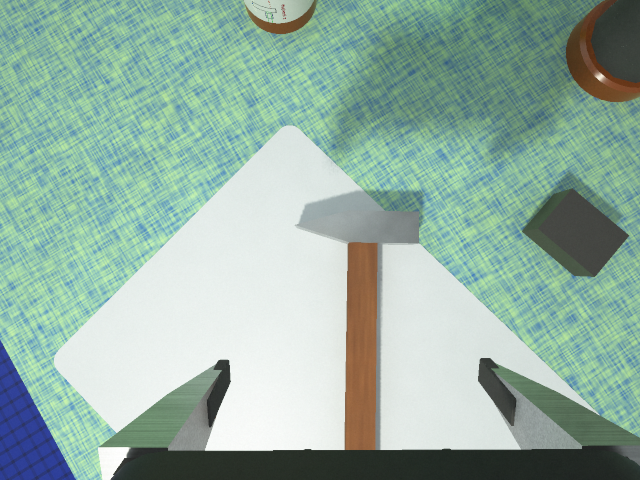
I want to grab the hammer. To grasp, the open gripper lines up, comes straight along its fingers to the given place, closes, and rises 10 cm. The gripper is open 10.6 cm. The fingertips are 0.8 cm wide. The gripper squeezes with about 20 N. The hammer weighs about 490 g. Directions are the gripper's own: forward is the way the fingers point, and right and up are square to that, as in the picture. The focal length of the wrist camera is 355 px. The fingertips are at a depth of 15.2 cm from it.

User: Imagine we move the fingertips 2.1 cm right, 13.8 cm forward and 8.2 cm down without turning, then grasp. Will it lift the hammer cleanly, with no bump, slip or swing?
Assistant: No.

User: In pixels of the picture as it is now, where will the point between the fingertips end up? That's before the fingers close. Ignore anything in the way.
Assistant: (364, 369)

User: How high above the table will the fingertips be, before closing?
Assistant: 0.8 cm

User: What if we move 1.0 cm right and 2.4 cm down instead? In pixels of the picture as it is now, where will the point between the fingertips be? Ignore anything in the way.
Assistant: (375, 420)

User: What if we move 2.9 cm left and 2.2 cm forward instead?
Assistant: (290, 346)
